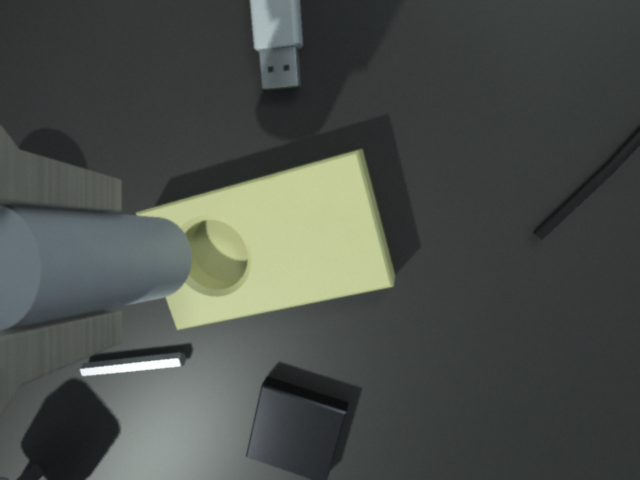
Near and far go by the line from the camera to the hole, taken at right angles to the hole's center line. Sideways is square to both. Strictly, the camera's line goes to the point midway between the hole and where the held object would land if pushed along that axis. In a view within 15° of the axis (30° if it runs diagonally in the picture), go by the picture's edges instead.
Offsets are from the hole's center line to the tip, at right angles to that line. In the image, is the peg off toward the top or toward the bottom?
Top

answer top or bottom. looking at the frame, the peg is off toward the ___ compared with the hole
top

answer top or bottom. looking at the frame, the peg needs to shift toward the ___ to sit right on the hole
bottom

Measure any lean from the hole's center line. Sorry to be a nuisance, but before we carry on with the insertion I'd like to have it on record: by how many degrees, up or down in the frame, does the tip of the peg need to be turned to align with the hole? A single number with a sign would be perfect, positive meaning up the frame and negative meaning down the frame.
+13.6°

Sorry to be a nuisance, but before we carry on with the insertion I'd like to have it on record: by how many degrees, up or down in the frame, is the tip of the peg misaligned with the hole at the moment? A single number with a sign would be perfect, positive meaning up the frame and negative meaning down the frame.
-13.6°

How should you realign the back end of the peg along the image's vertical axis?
Tilt it down
